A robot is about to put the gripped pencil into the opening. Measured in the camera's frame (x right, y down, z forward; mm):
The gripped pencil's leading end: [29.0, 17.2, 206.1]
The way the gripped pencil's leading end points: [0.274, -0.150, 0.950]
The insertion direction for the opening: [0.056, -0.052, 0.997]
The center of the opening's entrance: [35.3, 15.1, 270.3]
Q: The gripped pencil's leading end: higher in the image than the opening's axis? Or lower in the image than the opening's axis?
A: Higher
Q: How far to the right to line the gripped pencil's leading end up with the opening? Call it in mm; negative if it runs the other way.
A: +3
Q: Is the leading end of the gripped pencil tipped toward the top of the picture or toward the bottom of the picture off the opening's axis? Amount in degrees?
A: Up, 6 deg
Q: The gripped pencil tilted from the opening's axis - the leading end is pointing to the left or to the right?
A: Right
